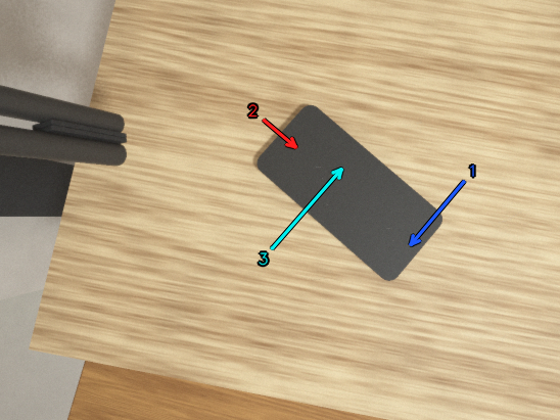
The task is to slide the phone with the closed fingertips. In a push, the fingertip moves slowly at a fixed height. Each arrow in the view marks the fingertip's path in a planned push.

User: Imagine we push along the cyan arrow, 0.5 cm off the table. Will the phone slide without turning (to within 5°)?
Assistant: No.
